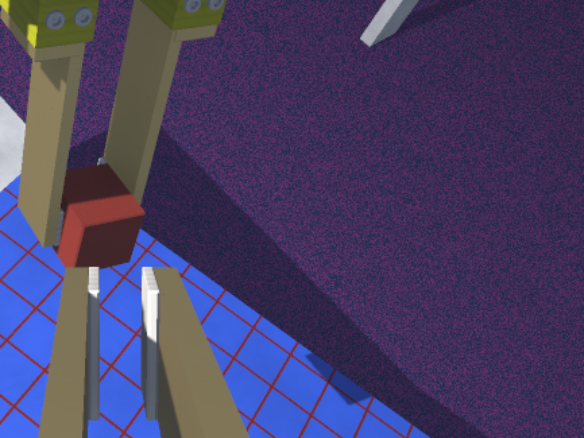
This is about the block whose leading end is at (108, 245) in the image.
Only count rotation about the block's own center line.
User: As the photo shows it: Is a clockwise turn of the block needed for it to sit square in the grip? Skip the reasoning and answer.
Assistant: no
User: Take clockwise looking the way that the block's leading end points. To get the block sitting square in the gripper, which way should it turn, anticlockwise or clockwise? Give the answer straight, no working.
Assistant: clockwise
